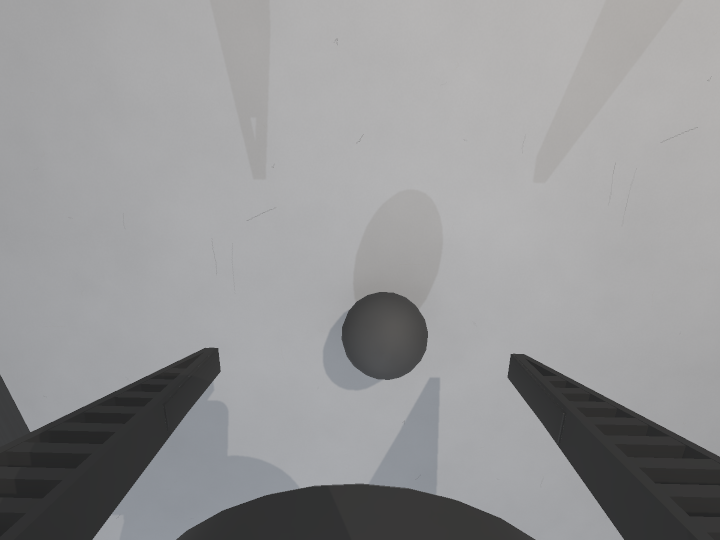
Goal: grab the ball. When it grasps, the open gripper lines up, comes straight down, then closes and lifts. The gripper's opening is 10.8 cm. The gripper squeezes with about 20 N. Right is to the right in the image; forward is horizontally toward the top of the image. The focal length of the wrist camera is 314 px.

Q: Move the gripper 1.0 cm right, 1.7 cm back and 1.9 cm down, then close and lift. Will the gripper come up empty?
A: Yes
